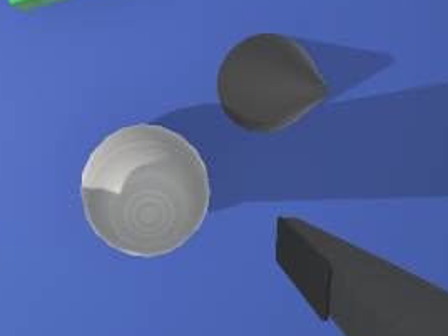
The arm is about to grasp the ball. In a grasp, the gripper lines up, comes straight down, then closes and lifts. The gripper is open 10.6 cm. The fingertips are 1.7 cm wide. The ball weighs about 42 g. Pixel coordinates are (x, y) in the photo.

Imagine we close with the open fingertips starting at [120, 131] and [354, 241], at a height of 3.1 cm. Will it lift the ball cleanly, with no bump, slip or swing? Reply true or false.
false
